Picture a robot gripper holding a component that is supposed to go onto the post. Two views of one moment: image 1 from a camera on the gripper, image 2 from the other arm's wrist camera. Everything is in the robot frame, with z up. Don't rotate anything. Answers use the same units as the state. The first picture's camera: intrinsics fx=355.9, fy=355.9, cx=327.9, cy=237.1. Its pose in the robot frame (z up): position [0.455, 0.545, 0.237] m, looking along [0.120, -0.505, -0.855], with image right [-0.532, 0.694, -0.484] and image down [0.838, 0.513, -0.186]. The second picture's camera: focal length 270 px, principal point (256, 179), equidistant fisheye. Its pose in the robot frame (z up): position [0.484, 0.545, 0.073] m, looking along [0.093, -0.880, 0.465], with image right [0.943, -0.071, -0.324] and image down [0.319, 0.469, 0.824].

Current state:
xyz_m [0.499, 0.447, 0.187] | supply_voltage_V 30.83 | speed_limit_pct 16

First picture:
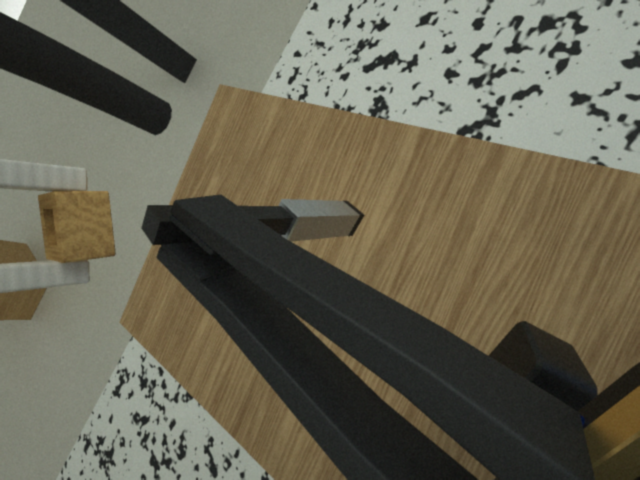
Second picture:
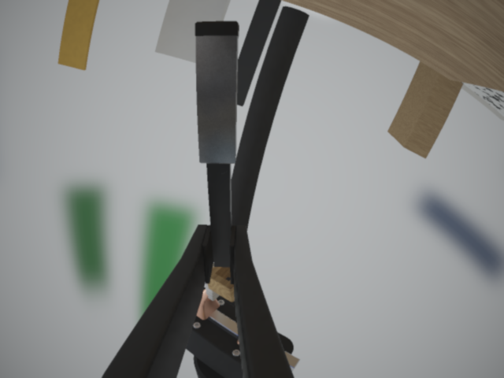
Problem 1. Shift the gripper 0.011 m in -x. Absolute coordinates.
[0.488, 0.447, 0.187]
